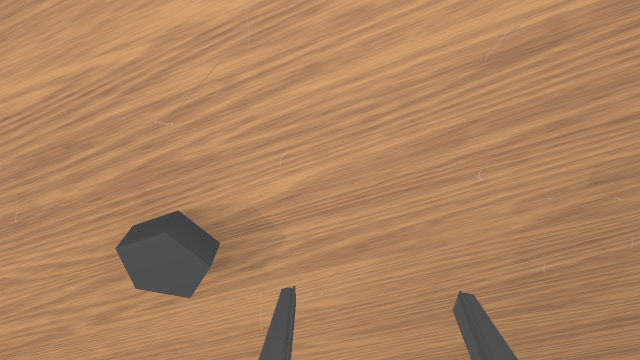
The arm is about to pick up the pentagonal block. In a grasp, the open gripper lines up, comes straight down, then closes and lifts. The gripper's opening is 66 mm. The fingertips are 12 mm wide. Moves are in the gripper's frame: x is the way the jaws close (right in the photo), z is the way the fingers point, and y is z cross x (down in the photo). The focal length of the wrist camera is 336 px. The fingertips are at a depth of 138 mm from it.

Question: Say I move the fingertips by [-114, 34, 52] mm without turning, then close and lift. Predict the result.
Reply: It's held firmly, and lifts cleanly.

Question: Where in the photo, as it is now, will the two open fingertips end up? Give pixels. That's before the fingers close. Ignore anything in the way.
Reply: [111, 258] and [222, 261]

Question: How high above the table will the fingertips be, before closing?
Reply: 10 mm

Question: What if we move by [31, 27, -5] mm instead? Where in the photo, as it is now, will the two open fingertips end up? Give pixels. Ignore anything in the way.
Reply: [366, 348] and [516, 353]

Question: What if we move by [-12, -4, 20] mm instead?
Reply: [272, 254] and [417, 258]

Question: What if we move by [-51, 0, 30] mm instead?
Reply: [195, 242] and [330, 247]
